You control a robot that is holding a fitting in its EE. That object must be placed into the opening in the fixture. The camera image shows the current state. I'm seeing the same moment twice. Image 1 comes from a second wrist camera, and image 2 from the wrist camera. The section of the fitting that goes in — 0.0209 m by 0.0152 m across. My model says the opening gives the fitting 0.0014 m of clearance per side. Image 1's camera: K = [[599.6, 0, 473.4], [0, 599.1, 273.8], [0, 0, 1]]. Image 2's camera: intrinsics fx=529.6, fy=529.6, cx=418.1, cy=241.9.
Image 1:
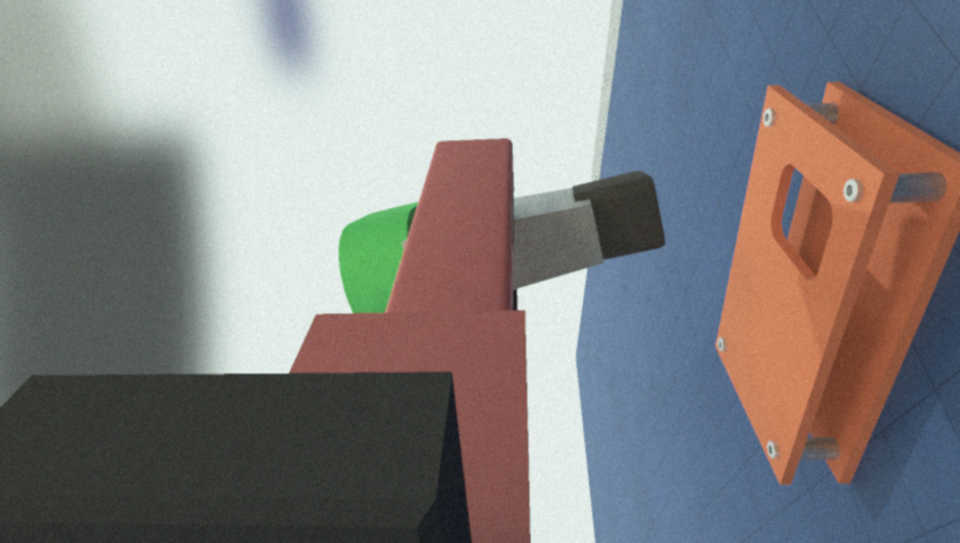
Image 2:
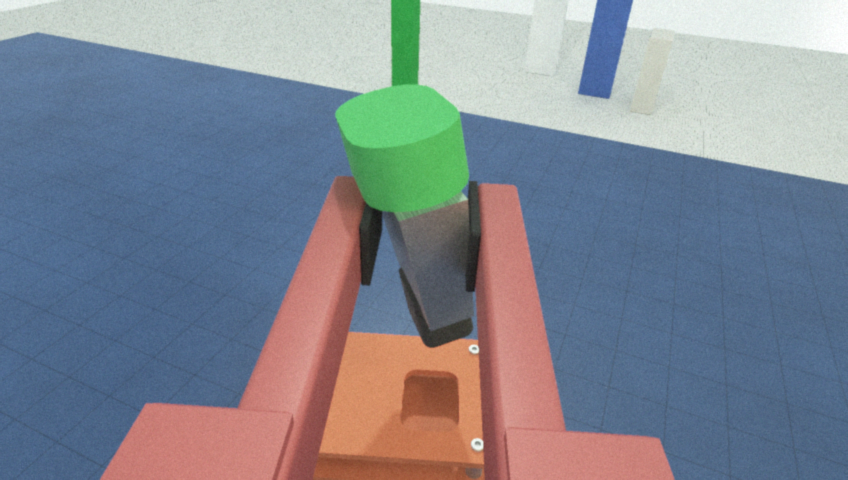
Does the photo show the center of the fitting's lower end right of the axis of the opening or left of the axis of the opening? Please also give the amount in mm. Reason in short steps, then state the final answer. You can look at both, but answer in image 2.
Leading end at (440, 320), opening at (430, 399)
Gap along the axis ≈ 28.4 mm
Pushed straight in, it lands at (436, 383)
Its miss has a component of 4.4 px right
Scale that way ≈ 3.09 px/mm
Offset = 4.4 / 3.09 = 1.4 mm
=> 1.4 mm right

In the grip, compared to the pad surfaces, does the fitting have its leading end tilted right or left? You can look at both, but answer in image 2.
right

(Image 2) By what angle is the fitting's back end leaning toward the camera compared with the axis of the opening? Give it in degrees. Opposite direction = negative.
-1

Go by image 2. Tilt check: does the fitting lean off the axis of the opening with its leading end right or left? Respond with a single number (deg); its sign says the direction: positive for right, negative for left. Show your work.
Leading end at (440, 320)
50 mm back along its center line: (406, 171)
If it were straight, that would be at (450, 170)
The difference has a component of 44.3 px left
At about 4.08 px/mm, that's 44.3 / 4.08 = 10.9 mm
Its back end leans asin(10.9 / 50) = 13° that way, so its leading end points right
=> 13

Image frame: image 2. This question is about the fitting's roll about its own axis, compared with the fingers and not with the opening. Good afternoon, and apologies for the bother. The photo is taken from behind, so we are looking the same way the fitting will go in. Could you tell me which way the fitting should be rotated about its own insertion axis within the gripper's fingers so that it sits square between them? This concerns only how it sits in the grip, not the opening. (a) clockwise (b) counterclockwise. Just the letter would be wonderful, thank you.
a

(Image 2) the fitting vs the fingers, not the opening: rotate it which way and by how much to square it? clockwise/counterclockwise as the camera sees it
clockwise, 20°

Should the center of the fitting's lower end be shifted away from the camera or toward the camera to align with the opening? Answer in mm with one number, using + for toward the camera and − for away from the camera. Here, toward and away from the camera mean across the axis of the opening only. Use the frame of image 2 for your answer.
6.3

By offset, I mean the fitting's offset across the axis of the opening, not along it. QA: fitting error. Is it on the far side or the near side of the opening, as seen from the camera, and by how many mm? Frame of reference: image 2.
Far side, 6.3 mm

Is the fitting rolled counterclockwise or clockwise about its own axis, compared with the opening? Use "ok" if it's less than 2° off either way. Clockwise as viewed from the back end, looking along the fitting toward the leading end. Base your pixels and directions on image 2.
counterclockwise

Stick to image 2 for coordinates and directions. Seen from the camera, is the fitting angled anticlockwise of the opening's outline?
Yes
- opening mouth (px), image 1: (798, 220)
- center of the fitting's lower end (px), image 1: (653, 206)
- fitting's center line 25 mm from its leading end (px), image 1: (540, 231)
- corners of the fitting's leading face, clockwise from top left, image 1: (641, 170), (653, 178), (666, 247), (652, 230)
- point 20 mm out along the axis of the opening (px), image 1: (699, 224)
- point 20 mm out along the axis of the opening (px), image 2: (433, 355)
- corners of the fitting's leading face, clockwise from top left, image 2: (408, 308), (452, 294), (474, 333), (427, 350)
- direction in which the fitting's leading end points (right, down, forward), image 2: [0.19, 0.82, 0.54]
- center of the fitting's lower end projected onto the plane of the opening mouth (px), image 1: (787, 200)
